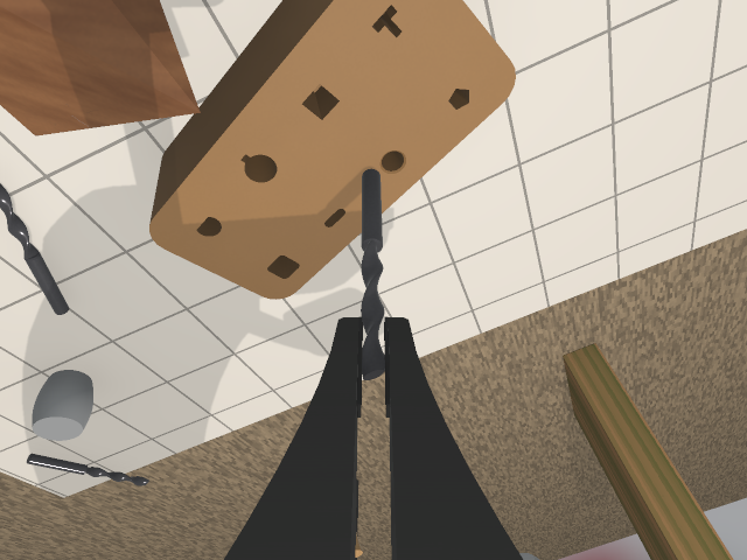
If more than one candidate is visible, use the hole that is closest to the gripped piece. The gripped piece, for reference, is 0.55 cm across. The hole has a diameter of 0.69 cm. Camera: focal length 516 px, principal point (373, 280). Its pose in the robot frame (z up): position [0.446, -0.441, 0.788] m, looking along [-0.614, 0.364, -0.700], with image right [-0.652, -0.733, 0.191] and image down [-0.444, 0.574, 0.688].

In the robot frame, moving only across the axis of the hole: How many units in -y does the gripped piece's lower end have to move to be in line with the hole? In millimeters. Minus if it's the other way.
7
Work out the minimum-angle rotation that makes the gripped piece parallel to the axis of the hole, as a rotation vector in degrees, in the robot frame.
[10, -5, 0]
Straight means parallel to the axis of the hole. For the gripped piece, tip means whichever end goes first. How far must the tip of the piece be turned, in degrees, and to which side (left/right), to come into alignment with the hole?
11 degrees, left
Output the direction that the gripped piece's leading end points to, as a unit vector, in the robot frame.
[-0.08, -0.17, -0.98]
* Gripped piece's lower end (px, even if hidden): (371, 175)
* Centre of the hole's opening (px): (393, 162)
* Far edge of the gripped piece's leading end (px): (373, 181)
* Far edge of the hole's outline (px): (396, 171)
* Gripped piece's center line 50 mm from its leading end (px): (372, 305)
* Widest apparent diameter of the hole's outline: 23 px
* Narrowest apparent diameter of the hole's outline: 19 px
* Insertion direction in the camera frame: [-0.19, -0.69, 0.70]
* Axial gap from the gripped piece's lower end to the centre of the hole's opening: 2 mm
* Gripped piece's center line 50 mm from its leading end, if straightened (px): (412, 295)
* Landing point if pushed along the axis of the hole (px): (370, 172)
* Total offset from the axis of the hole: 7 mm
